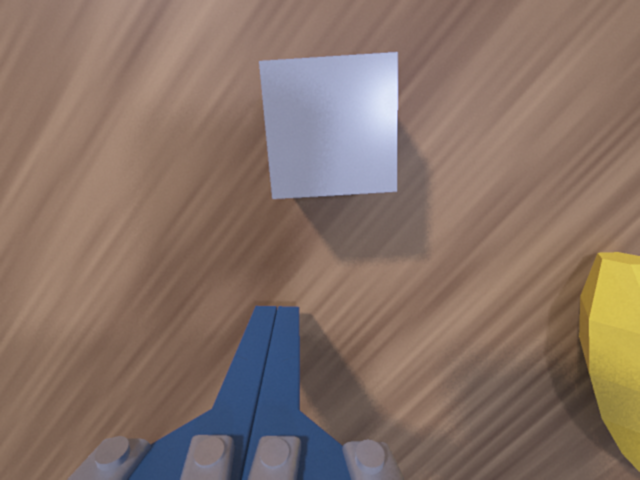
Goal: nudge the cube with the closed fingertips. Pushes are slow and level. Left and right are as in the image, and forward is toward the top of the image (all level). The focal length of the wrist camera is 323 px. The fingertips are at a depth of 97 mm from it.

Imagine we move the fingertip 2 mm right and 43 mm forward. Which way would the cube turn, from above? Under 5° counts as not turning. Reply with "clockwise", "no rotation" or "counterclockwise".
clockwise

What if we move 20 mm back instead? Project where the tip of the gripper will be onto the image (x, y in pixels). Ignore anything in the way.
[279, 378]

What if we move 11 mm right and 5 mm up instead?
[314, 328]
